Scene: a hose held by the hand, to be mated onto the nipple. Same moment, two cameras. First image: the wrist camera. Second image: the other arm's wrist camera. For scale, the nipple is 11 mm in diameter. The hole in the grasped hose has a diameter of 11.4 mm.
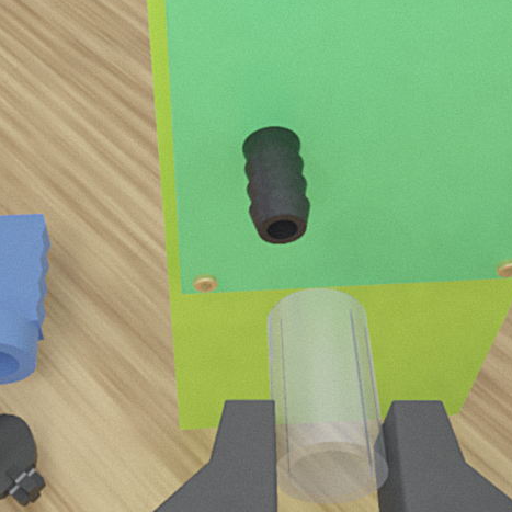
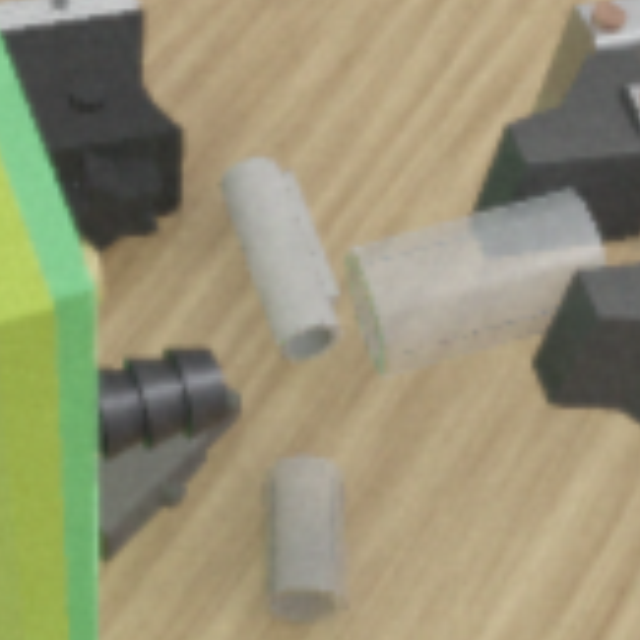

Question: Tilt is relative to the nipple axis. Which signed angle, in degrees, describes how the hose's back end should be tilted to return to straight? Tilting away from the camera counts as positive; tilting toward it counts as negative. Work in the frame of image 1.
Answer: +10°
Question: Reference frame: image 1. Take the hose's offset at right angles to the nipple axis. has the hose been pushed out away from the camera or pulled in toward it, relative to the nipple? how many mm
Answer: pulled in toward the camera, 1 mm
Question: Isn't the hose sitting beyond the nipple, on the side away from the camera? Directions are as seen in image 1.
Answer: No
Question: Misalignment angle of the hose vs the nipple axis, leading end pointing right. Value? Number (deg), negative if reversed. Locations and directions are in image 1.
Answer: 3
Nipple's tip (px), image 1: (282, 229)
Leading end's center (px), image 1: (316, 320)
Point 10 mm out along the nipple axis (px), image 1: (288, 276)
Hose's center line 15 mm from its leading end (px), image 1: (323, 397)
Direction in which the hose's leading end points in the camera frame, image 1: [0.01, -0.69, 0.72]
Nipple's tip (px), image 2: (216, 383)
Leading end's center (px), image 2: (364, 314)
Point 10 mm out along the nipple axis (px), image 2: (297, 362)
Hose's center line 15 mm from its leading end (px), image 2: (484, 280)
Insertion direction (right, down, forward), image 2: [-0.96, 0.26, -0.14]
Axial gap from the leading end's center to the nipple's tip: 20 mm
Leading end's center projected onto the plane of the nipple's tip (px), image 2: (207, 353)
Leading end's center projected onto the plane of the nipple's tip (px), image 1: (302, 224)
